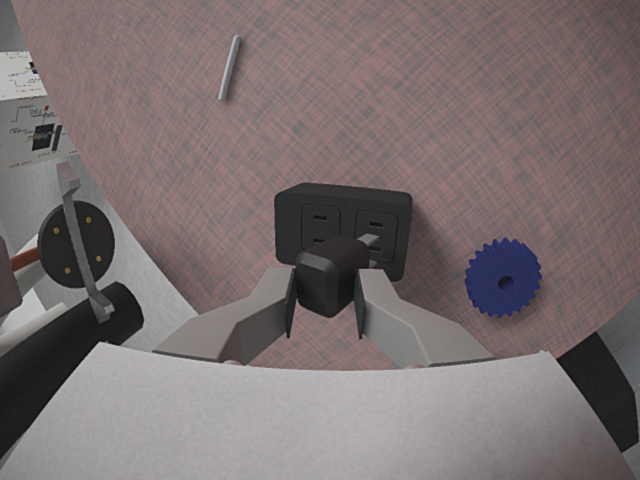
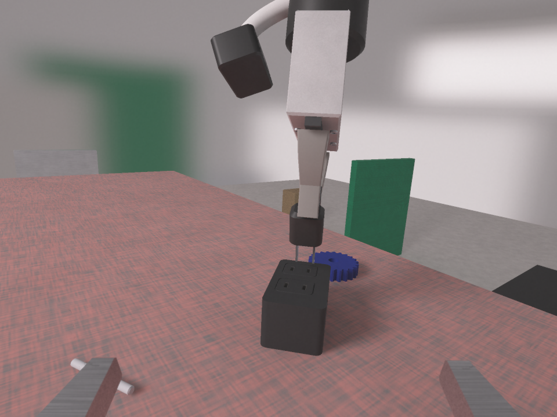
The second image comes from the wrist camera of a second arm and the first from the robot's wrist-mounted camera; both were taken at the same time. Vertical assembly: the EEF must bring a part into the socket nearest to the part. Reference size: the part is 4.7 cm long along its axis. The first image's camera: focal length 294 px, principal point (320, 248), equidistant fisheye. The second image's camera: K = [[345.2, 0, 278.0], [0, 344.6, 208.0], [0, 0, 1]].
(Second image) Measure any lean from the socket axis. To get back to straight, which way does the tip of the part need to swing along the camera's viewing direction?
Toward the camera
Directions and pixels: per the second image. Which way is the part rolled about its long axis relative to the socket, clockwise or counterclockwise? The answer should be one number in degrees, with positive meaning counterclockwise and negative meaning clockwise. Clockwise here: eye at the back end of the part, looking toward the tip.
1
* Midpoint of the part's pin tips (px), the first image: (372, 249)
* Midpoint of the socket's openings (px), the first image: (375, 237)
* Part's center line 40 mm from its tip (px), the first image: (322, 281)
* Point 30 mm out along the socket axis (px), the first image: (365, 261)
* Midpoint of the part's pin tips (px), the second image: (305, 260)
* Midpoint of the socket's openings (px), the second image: (300, 269)
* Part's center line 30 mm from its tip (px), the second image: (306, 228)
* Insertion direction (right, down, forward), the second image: [-0.05, 0.97, 0.24]
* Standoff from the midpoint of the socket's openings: 8 mm
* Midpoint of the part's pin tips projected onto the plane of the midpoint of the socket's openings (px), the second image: (304, 270)
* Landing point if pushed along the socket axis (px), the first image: (374, 243)
